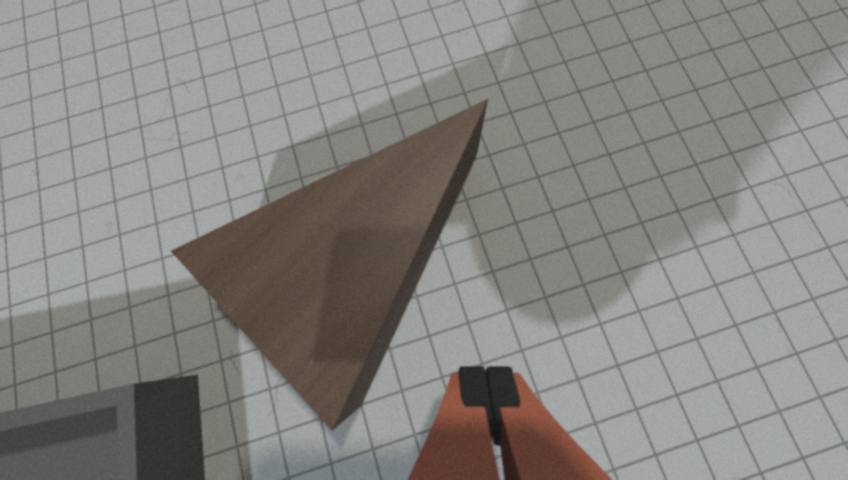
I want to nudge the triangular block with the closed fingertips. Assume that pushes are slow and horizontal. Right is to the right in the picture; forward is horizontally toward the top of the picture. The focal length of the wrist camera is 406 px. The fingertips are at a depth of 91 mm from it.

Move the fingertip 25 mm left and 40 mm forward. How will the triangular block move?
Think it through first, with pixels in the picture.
The push goes from (484, 378) to (377, 211).
In the picture, it goes mostly up.
The center of mass is at (349, 262). Projected to the push's height, it's at (340, 255).
The push's line passes right of the center of mass.
Pushing up, right of the center of mass, turns it counterclockwise.
Answer: It slides, and turns counterclockwise by about 20° (seen from above).

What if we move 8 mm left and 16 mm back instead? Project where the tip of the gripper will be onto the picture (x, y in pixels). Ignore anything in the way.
(451, 454)
